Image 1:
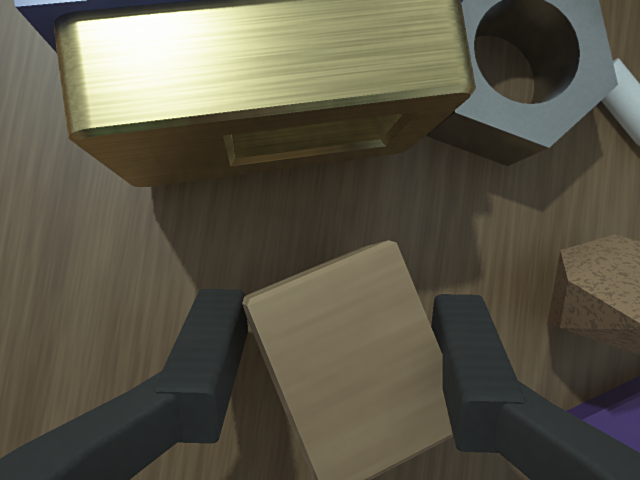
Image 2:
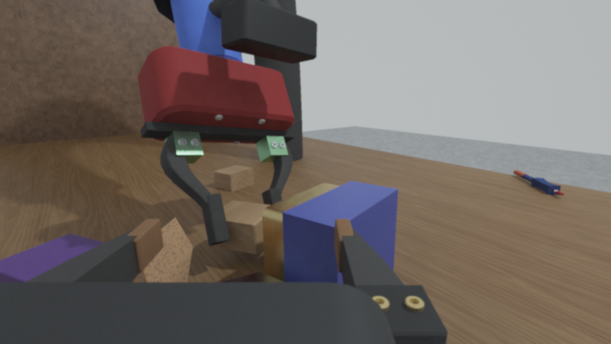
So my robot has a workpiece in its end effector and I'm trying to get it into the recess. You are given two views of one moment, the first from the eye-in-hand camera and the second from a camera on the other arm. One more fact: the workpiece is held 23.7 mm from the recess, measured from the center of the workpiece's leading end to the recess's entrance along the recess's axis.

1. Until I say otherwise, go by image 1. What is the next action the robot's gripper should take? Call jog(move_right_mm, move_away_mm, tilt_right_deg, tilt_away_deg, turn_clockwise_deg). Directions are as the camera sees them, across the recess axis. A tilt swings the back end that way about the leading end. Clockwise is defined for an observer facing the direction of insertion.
jog(4.5, -6.6, -13, -3, -5)
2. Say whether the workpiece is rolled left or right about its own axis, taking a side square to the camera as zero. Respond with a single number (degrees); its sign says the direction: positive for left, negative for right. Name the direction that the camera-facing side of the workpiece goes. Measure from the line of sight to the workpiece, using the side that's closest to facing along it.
-10
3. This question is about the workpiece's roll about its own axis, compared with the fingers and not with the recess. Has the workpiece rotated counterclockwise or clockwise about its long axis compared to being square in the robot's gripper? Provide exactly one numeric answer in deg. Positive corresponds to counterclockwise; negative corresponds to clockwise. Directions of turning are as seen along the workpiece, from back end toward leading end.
-15
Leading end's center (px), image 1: (311, 270)
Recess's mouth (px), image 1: (315, 141)
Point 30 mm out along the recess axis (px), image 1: (340, 300)
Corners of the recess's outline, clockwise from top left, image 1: (230, 136), (410, 114), (381, 145), (236, 164)
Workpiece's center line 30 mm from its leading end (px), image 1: (369, 411)
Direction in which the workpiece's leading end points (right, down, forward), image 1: [-0.38, -0.93, 0.00]
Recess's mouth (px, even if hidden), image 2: (290, 229)
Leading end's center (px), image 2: (267, 229)
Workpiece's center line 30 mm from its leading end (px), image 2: (230, 223)
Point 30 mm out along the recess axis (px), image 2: (256, 218)
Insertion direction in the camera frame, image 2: [0.80, 0.13, -0.58]
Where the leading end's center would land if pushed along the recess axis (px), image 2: (294, 238)
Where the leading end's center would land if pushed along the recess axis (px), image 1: (293, 152)
